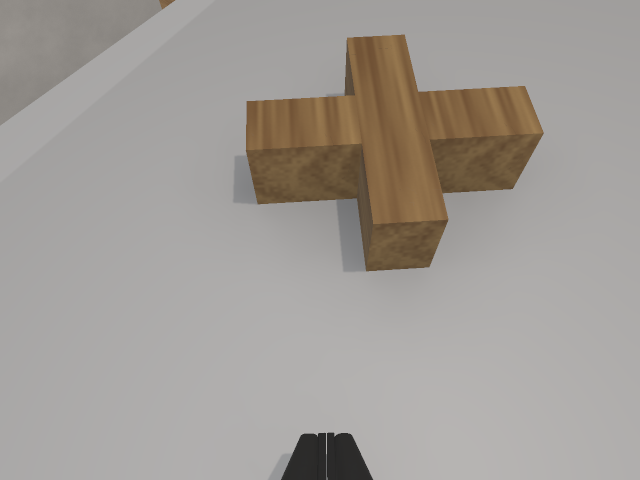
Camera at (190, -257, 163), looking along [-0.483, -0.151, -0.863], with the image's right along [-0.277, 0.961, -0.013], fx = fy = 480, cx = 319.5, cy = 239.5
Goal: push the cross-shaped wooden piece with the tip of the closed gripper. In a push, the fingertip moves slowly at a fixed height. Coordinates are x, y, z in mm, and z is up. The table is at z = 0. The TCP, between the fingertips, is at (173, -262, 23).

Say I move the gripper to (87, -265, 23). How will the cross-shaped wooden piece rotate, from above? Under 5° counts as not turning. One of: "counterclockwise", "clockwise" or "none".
none

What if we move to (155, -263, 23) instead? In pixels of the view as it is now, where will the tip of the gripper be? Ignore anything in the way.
(340, 379)

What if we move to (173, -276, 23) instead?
(278, 427)
